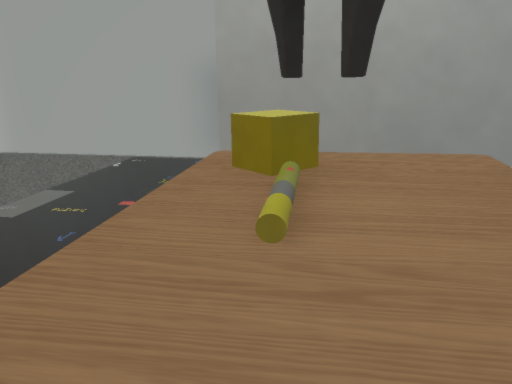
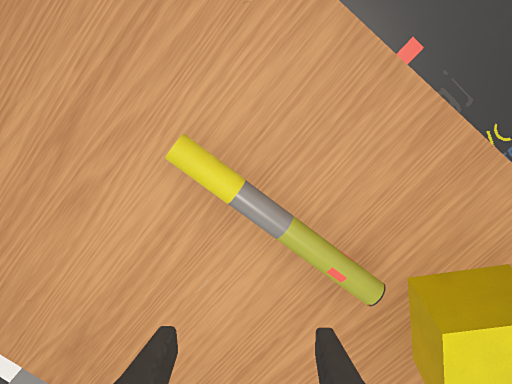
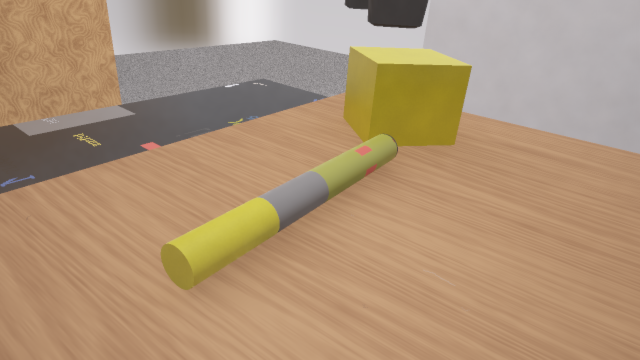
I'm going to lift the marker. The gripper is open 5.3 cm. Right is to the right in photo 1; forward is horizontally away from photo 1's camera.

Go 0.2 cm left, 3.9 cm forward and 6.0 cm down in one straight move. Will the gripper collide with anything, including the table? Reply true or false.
false
